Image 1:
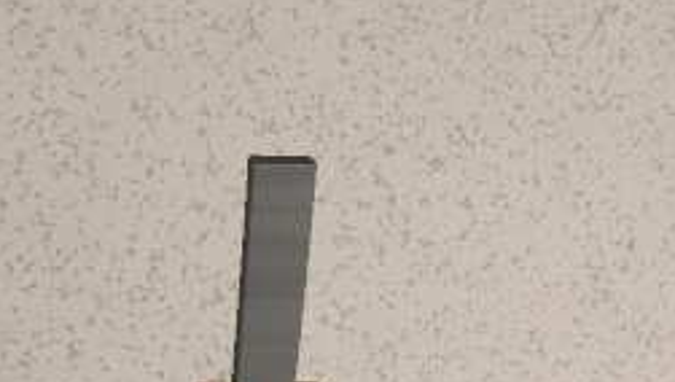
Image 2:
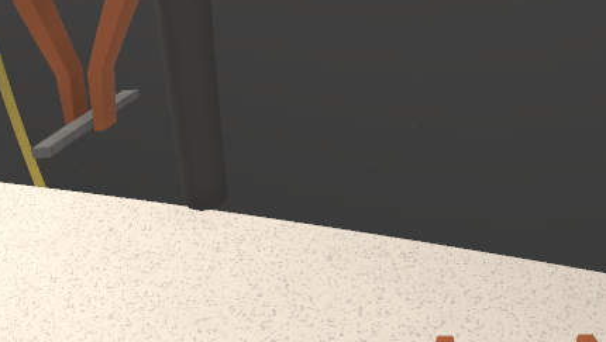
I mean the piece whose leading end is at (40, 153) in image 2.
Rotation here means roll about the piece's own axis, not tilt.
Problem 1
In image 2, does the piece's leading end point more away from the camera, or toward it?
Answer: toward
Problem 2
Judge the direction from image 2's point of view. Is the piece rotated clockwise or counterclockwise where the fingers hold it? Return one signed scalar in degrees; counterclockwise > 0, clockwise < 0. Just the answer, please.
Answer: 0
